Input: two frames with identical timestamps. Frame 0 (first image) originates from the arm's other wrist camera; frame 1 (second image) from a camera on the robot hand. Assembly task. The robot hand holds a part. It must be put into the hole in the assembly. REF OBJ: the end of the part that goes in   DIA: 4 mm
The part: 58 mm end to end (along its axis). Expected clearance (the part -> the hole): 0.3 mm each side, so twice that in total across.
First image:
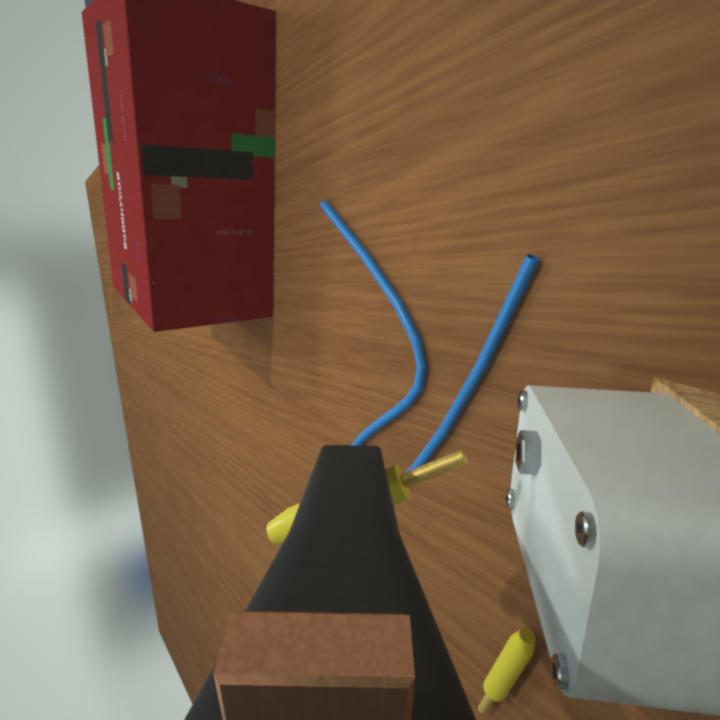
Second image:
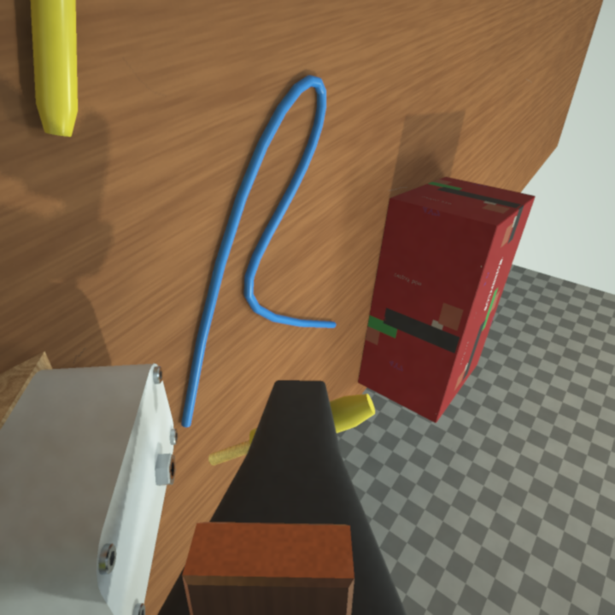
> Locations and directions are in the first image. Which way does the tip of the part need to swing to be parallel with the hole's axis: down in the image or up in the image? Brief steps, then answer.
Tip at [465, 456]
50 mm back along its center line: [297, 523]
If it were straight, that would be at [278, 442]
The difference has a component of 81.8 px down in the image
At about 3.75 px/mm, that's 81.8 / 3.75 = 21.8 mm
Its back end leans asin(21.8 / 50) = 26° that way, so its tip points up in the image
Answer: Down
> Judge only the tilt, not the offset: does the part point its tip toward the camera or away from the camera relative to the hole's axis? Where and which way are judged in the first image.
Toward
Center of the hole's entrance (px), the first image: [518, 451]
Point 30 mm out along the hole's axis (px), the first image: [400, 443]
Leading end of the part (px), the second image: [210, 460]
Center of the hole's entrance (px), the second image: [172, 469]
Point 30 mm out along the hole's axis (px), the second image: [261, 462]
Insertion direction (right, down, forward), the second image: [-1.00, 0.05, -0.09]
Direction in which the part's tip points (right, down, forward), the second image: [-0.89, 0.38, 0.24]
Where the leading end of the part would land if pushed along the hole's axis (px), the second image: [171, 463]
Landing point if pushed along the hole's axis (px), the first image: [517, 460]
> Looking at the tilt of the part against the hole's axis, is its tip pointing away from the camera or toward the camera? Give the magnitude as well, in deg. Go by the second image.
Away, 25°
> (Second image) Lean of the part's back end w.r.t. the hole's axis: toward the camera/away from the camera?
Toward
